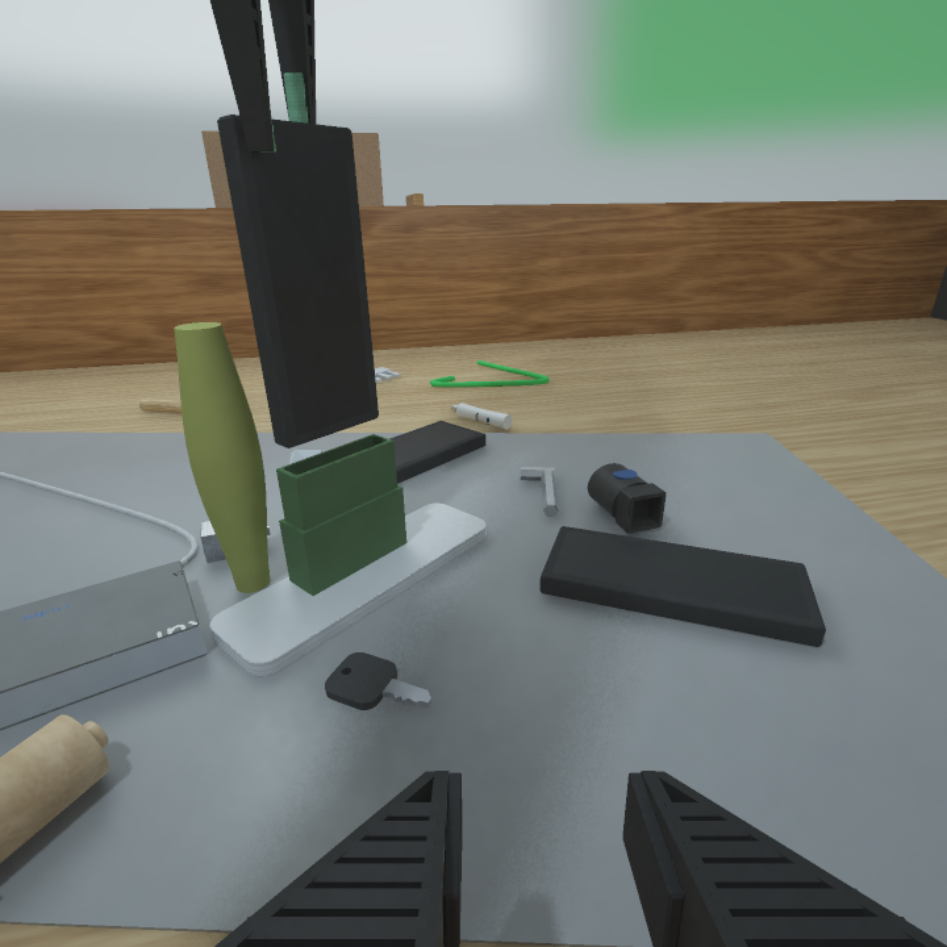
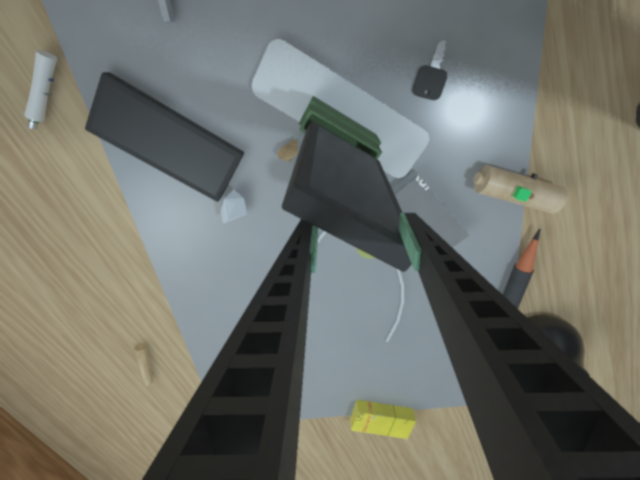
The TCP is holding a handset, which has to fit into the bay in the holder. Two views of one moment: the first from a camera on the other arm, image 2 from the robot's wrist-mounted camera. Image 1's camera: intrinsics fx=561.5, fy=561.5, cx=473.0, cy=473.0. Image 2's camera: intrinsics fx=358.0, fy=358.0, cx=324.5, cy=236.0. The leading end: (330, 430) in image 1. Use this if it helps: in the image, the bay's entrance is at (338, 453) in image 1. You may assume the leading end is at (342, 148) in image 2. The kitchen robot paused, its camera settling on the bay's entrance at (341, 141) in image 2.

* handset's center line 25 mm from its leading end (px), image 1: (323, 378)
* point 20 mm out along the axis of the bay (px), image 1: (333, 413)
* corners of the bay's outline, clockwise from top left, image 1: (281, 468), (373, 435), (388, 440), (296, 475)
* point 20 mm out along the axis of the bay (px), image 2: (342, 147)
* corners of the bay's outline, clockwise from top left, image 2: (311, 112), (378, 153), (369, 167), (302, 128)
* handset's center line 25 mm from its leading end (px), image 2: (344, 158)
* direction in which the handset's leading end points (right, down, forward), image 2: [0.02, -0.46, 0.89]
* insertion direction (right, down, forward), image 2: [0.01, -0.45, 0.89]
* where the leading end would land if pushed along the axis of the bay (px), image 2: (342, 144)
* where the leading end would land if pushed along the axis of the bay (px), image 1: (333, 454)

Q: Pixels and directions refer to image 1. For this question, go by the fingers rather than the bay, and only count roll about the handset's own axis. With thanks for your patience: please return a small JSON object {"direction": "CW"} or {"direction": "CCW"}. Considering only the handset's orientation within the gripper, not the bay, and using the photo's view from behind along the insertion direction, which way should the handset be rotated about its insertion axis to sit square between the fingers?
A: {"direction": "CCW"}

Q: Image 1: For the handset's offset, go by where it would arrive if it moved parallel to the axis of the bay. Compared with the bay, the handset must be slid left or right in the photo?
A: Right
